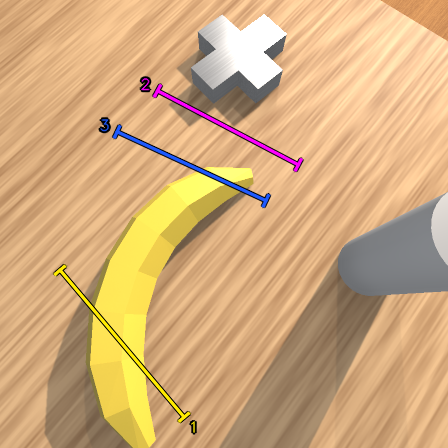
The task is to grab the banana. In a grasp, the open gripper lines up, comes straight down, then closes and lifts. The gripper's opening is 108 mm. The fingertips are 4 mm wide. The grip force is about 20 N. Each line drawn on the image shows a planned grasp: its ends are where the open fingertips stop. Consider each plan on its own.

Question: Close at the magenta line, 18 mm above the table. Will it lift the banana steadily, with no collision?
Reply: No

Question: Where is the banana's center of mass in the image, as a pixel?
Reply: [148, 275]

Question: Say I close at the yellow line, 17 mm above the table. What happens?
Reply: It slips out of the fingers as they lift.
